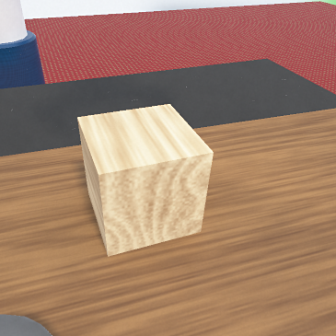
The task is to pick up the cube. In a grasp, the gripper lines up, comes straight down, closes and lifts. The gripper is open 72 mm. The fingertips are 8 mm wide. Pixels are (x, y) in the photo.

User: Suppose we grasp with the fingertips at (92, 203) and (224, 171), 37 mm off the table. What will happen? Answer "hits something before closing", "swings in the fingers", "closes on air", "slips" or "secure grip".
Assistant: secure grip
